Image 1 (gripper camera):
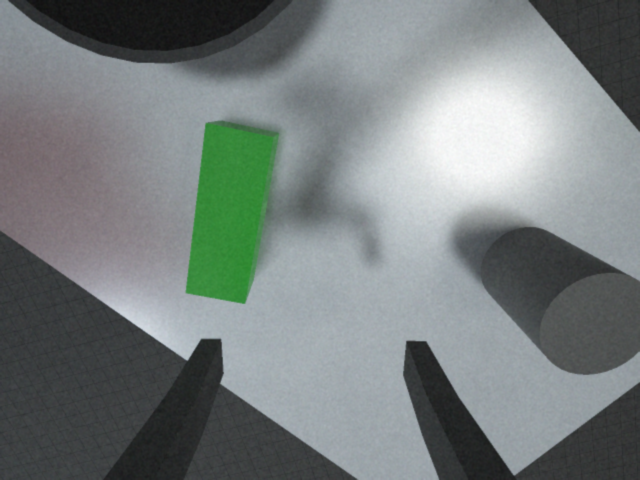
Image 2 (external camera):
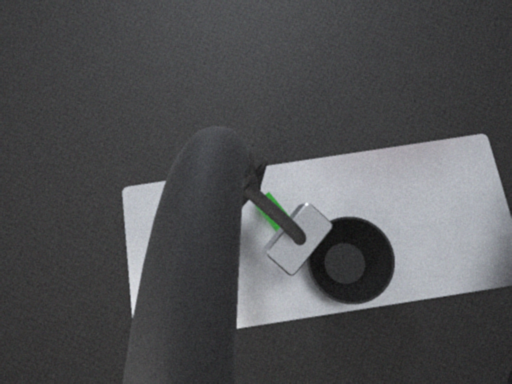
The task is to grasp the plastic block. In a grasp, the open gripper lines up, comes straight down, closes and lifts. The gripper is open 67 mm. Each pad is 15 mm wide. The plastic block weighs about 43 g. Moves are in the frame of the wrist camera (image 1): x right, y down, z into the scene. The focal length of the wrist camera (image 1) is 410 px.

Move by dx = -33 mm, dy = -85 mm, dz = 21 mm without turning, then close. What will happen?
It's held firmly, and lifts cleanly.
